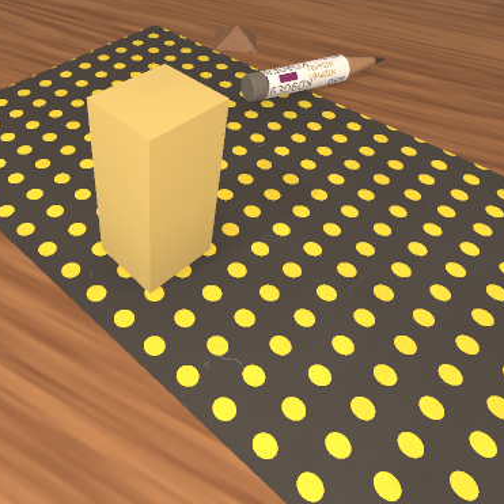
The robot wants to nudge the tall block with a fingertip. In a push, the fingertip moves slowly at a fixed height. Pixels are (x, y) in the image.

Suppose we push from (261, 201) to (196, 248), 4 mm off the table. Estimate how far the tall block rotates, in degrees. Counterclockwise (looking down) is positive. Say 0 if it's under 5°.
-55
